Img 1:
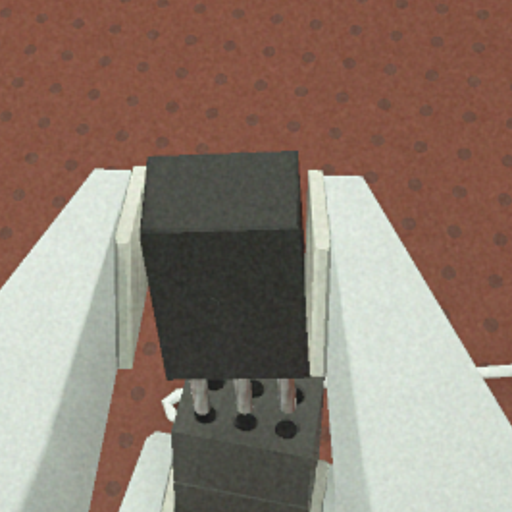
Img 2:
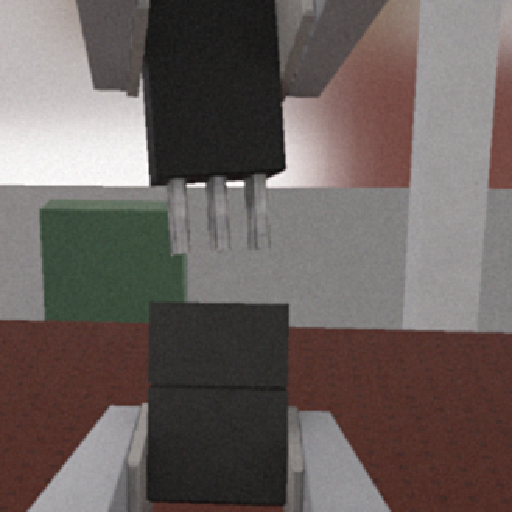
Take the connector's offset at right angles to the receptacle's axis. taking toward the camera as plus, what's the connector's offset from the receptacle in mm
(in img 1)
+2.8 mm
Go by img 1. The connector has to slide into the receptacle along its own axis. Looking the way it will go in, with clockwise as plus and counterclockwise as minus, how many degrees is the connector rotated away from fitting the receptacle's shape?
-10°
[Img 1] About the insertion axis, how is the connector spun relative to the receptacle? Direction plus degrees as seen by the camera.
CCW 10°
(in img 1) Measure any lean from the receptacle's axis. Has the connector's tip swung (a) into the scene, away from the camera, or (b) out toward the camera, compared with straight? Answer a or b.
a
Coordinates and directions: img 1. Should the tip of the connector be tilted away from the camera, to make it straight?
No
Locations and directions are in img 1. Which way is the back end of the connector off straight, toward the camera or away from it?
Toward the camera, by 2°.
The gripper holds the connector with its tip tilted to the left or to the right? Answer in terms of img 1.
The tip is tilted to the right.
